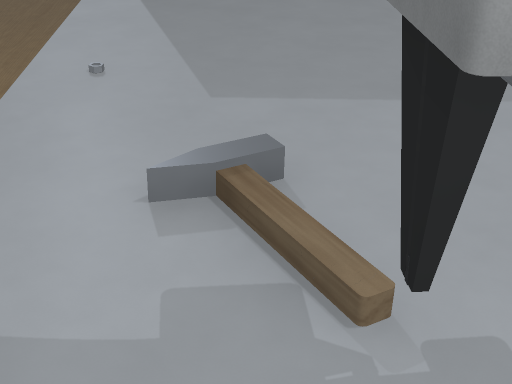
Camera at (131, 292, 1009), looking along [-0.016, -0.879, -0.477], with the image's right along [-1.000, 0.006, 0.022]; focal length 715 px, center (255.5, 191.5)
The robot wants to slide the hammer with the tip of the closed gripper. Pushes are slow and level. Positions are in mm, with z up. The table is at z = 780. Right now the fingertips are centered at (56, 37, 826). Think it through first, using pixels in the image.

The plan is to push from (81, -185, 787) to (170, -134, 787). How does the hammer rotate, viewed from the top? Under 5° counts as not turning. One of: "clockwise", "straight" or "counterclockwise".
Center of mass: (232, 172)
Path: (312, 149) to (186, 178)
Looking along the push, its line passes 16 mm right of the center of mass.
Pushing on the right turns it counterclockwise.
Answer: counterclockwise
